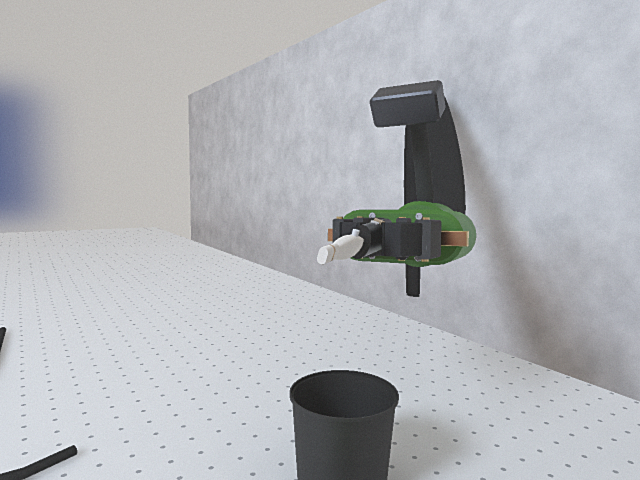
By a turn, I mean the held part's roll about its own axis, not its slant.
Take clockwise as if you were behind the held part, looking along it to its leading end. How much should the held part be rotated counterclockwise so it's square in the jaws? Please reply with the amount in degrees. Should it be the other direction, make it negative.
-19
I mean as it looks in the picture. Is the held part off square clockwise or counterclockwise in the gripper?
clockwise
